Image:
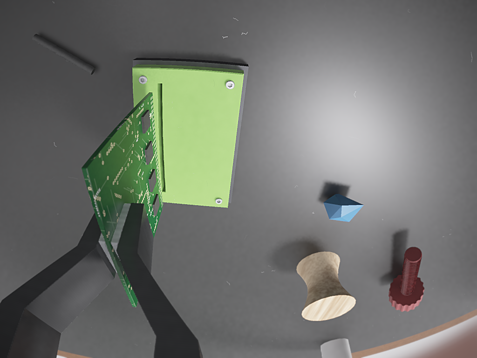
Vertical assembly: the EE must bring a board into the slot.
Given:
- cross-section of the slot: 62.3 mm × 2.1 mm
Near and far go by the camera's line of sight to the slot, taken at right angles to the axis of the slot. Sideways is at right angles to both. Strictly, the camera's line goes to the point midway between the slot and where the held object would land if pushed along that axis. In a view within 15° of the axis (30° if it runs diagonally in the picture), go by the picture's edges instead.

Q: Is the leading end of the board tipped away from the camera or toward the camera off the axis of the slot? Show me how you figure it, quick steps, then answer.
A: If it were straight, the board would be seen about 34° from end-on
It's seen about 32° from end-on
Its back end leans 34 - 32 = 2° toward the camera, so its leading end points away from the camera
Final answer: away

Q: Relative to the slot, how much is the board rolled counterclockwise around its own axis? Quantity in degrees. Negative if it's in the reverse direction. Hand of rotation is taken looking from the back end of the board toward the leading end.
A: +3

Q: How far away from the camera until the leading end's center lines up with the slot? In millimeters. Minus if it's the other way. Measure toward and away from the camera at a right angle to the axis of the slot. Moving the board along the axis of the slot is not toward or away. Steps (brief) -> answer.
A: Leading end at x=155, y=154, slot at x=160, y=143
Gap along the axis ≈ 8.8 mm
Pushed straight in, it lands at x=160, y=145
Its miss has a component of 2.5 px away from the camera
Scale that way ≈ 1.68 px/mm
Offset = 2.5 / 1.68 = 1.5 mm
Final answer: -1.5
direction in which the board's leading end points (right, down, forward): [-0.03, -0.56, 0.83]
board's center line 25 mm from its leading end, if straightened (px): x=141, y=186
